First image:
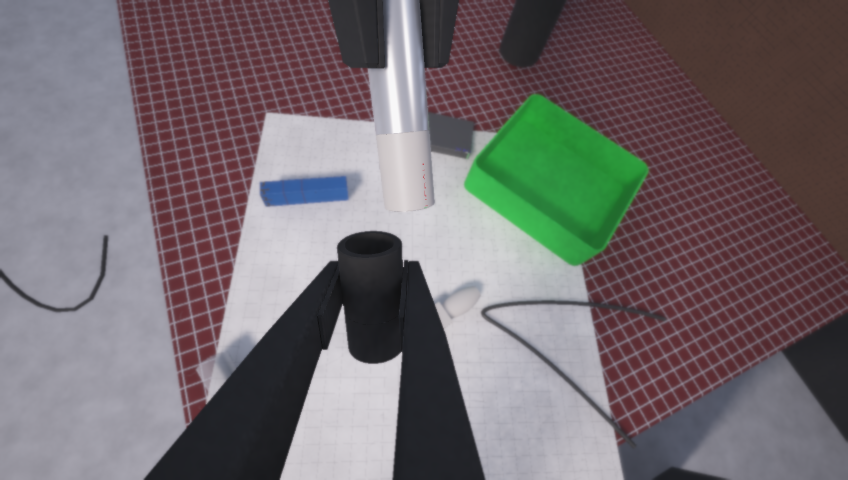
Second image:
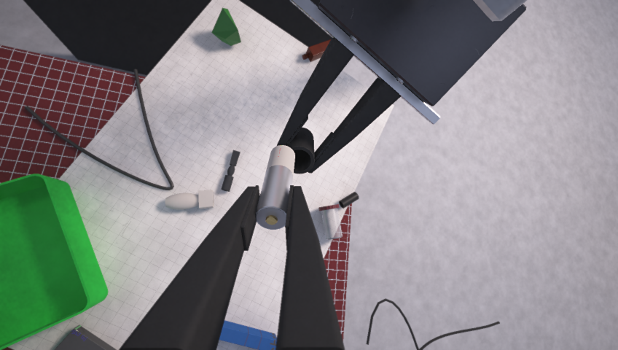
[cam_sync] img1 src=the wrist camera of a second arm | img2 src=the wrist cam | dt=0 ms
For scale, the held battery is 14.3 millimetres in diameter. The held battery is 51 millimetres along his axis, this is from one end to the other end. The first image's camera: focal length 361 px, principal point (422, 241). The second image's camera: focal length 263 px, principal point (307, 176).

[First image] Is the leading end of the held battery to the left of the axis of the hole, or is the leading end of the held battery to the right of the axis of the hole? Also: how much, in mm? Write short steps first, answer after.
Tip at (409, 206), hole at (369, 243)
Gap along the axis ≈ 12.3 mm
Pushed straight in, it lands at (410, 245)
Its miss has a component of 40.7 px right
Scale that way ≈ 3.36 px/mm
Offset = 40.7 / 3.36 = 12.1 mm
Final answer: Right, 12.1 mm

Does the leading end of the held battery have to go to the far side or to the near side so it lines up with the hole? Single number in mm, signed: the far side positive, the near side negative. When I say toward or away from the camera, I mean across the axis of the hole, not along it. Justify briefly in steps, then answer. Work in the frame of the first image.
The first image: tip at (409, 206), hole at (369, 243)
The second image: tip at (282, 155), hole at (299, 160)
Let g be the gap along the axis, d the offset away from the first image's camera, and s the offset to the right in the first image
s ≈ 12.1 mm
In the first image it looks 9.6 mm out along the axis: 0.9 g + 0.43 d - 0.03 s = 9.6
In the second image it looks -2.0 mm out along the axis: 0.41 g + 0.82 d - 0.39 s = -2.0
Solving: g = 12.5 mm, d = -2.9 mm
Final answer: 2.9

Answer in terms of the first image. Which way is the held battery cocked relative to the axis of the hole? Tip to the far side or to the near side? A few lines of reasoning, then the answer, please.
If it were straight, the held battery would be seen about 70° from end-on
It's seen about 78° from end-on
Its back end leans 78 - 70 = 8° to the far side, so its tip points to the near side
Final answer: Near side

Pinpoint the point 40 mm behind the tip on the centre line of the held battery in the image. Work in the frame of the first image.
(394, 48)

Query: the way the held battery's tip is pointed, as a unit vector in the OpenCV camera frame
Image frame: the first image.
[0.09, 0.95, 0.31]

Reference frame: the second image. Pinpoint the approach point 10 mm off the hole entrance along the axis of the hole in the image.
(298, 167)

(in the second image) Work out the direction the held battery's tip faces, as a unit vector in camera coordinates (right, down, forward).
[0.02, -0.60, 0.80]

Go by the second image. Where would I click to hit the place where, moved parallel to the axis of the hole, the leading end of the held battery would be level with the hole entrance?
(284, 147)
